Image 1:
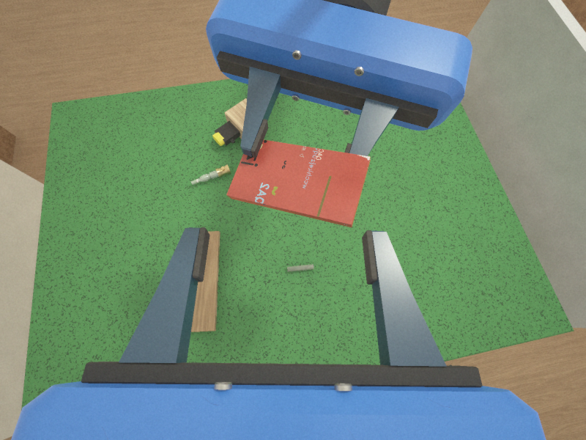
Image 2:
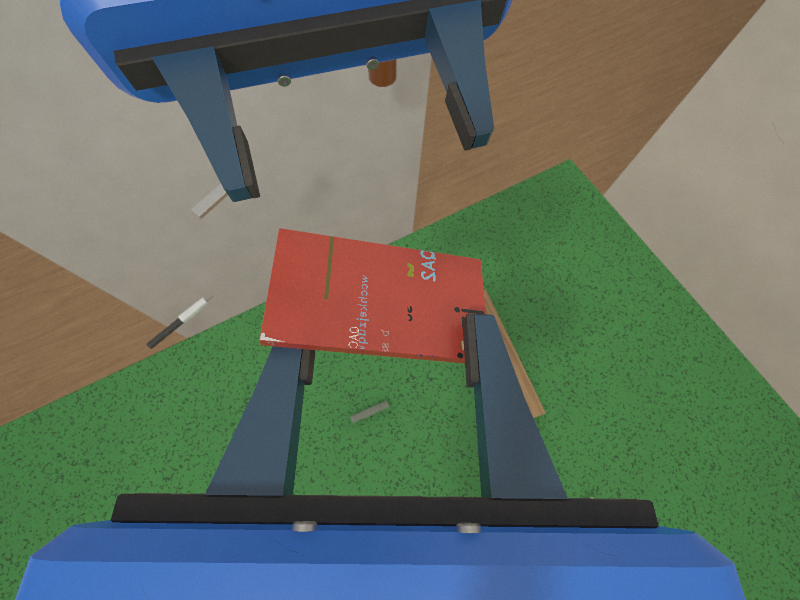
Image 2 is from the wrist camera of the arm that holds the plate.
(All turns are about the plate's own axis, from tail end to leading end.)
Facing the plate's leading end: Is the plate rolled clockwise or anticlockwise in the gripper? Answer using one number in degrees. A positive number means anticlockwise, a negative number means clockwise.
14
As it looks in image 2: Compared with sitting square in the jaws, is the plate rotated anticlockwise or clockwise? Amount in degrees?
Clockwise, 14 degrees
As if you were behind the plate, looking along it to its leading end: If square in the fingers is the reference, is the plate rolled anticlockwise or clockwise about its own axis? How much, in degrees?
Clockwise, 14 degrees
